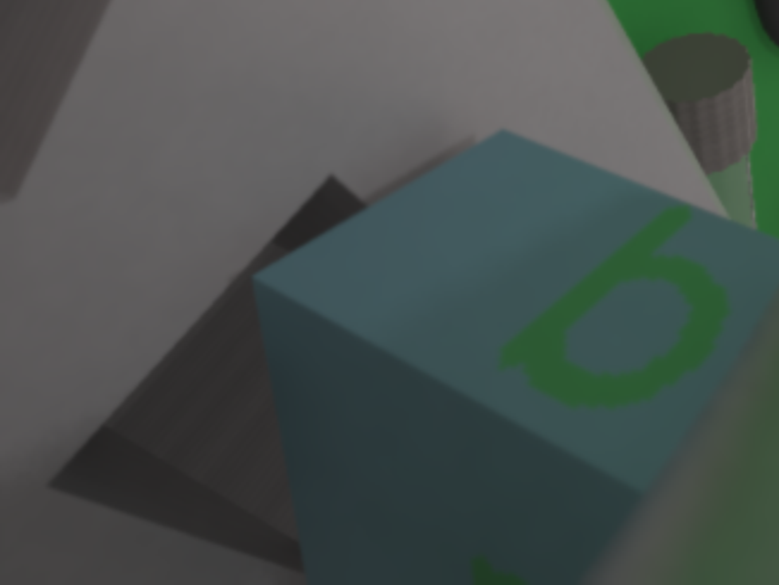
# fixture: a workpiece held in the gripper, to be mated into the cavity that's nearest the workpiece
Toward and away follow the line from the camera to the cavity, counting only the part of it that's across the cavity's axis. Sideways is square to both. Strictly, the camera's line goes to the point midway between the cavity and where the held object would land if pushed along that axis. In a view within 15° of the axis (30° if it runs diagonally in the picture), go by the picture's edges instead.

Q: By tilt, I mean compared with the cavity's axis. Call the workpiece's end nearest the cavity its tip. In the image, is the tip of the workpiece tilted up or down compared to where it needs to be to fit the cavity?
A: up

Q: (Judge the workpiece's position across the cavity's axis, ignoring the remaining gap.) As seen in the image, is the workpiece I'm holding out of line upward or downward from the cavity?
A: upward

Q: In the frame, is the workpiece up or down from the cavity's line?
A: It's up from the line in the frame.

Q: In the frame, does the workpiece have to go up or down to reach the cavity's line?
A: It has to go down in the frame.

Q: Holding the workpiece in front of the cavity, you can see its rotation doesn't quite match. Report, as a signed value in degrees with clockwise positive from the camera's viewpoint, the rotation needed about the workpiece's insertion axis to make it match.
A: -28 degrees

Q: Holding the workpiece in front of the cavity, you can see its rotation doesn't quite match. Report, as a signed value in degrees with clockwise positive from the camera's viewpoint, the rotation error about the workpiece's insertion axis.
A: +28 degrees

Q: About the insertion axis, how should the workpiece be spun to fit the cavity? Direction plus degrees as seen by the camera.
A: CCW 28°
